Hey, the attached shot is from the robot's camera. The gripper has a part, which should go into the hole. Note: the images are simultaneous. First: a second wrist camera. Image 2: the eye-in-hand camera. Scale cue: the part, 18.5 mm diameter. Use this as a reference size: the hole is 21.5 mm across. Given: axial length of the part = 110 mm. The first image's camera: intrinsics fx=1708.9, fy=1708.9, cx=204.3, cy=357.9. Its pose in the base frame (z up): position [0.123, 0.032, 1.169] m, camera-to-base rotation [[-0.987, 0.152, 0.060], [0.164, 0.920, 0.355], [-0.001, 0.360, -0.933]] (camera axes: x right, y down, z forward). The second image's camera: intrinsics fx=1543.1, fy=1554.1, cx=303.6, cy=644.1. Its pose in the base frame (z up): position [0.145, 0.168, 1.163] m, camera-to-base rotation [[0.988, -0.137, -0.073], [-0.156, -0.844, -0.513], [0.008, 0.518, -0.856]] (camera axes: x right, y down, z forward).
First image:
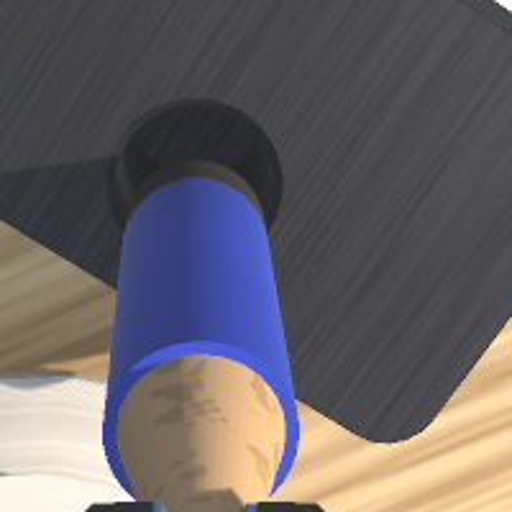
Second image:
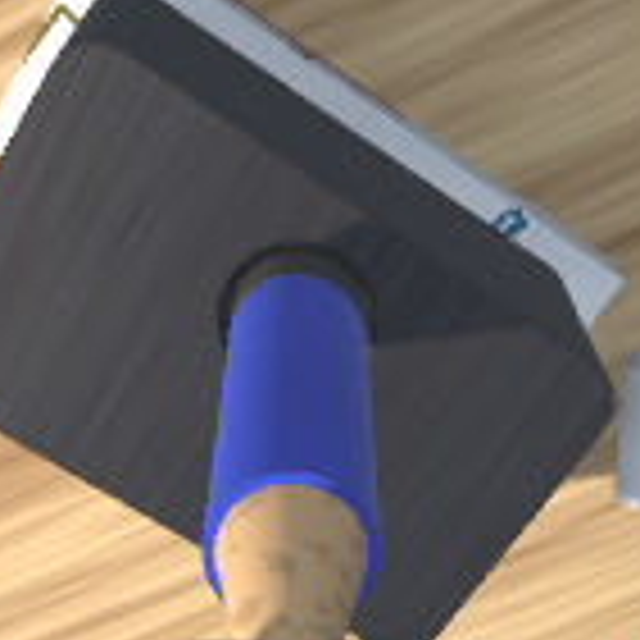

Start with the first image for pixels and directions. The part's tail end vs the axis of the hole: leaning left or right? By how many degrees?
Right, 1°

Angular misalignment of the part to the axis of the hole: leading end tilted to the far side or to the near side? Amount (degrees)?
Far side, 1°

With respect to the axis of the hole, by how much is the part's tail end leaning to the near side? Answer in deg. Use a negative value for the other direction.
+1

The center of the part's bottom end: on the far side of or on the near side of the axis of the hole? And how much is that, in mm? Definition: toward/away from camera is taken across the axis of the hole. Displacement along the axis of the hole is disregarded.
Far side, 4 mm

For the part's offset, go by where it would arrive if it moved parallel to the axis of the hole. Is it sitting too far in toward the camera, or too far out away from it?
Too far out away from it
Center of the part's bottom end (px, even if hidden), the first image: (194, 226)
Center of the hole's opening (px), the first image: (194, 185)
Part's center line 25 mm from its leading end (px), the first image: (196, 284)
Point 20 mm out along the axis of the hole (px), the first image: (193, 228)
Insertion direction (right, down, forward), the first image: [0.00, -0.36, 0.93]
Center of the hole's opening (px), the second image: (298, 320)
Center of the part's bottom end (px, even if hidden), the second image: (298, 313)
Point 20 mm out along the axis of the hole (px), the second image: (298, 371)
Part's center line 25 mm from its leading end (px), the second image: (296, 381)
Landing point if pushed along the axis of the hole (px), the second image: (298, 296)
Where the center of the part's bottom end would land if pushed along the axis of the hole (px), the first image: (194, 211)
